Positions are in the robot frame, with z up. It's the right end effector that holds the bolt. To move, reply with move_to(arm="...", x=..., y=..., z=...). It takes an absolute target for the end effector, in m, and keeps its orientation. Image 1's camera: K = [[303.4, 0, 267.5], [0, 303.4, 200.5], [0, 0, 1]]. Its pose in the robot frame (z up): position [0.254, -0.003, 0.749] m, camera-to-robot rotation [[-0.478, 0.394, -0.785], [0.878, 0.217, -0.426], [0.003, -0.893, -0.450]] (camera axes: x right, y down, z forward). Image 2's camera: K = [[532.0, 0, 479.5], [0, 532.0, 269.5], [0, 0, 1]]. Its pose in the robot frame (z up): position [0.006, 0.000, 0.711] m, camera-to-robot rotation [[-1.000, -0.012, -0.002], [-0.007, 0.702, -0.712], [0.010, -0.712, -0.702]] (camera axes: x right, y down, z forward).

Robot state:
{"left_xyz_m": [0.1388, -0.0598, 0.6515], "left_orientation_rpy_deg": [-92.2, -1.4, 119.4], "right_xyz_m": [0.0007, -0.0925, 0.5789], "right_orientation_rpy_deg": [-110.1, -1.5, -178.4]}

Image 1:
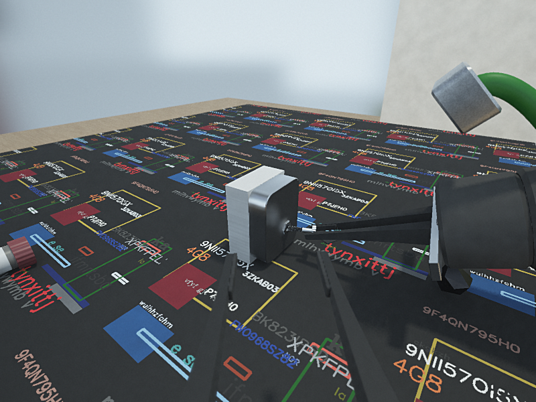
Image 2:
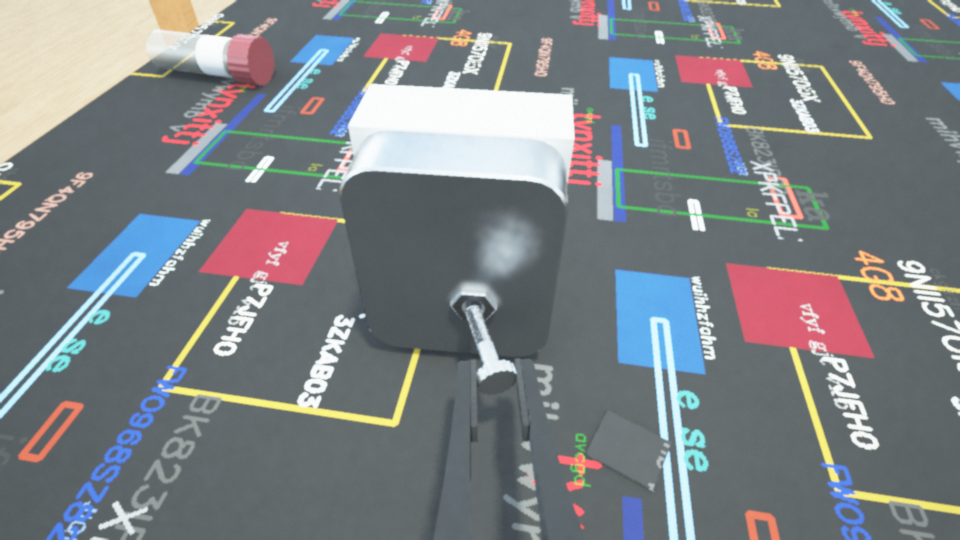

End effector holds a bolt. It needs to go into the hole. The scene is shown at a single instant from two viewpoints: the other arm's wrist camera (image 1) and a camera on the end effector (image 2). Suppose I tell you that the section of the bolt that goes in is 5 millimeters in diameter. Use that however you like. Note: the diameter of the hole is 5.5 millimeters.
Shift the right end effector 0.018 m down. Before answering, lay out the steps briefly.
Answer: Now at [0.0007, -0.0925, 0.5789]
Move by [0.0000, 0.0000, -0.0180]
x: 0.0007 + 0.0000 = 0.0007
y: -0.0925 + 0.0000 = -0.0925
z: 0.5789 - 0.0180 = 0.5609
Answer: move_to(arm="right", x=0.0007, y=-0.0925, z=0.5609)

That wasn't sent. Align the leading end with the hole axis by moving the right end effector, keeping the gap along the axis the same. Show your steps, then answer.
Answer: Now at [0.0007, -0.0925, 0.5789]
Move by [-0.0002, 0.0000, 0.0000]
x: 0.0007 - 0.0002 = 0.0005
y: -0.0925 + 0.0000 = -0.0925
z: 0.5789 + 0.0000 = 0.5789
Answer: move_to(arm="right", x=0.0005, y=-0.0925, z=0.5789)

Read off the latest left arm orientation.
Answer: [-92.2, -1.4, 119.4]
